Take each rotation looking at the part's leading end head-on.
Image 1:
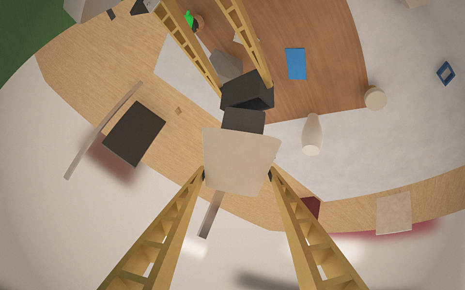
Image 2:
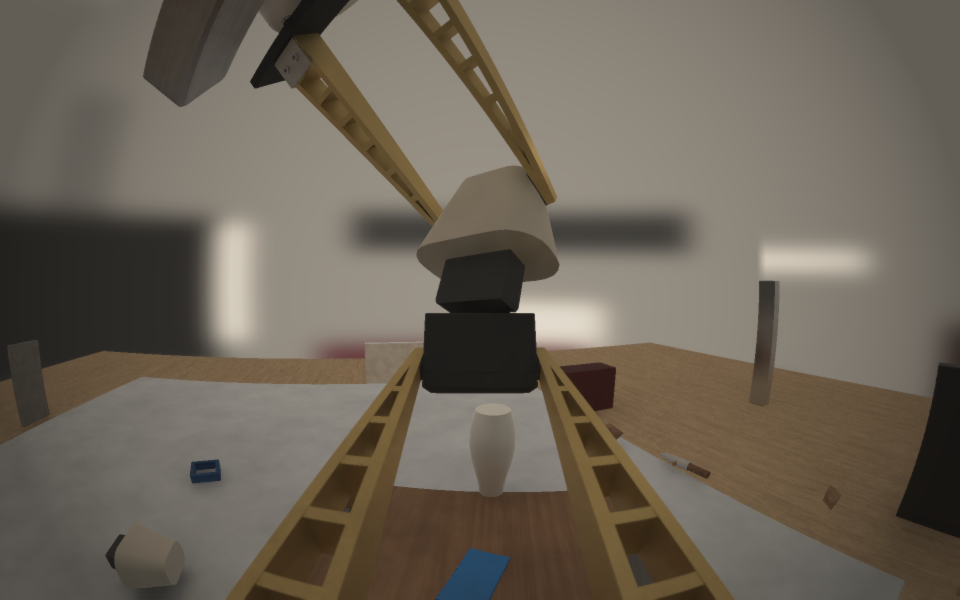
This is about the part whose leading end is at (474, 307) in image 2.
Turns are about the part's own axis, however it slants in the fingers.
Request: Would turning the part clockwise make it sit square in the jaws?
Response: no

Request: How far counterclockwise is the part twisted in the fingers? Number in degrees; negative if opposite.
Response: -9
